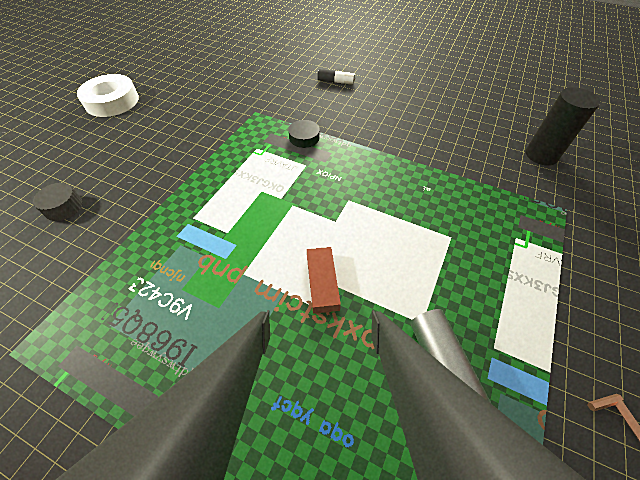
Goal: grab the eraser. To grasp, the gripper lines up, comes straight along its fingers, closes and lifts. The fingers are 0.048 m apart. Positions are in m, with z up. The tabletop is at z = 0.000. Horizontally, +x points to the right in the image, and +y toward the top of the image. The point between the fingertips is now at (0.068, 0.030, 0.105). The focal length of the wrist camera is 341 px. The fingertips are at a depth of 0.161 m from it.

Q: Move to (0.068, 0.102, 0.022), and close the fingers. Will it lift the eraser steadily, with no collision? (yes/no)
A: no

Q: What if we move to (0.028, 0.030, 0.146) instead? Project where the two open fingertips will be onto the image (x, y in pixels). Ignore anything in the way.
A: (149, 283) and (277, 283)

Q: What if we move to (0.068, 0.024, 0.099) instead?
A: (270, 340) and (371, 340)

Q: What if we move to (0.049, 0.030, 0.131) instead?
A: (215, 300) and (332, 300)

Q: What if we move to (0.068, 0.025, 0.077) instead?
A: (275, 352) and (365, 352)
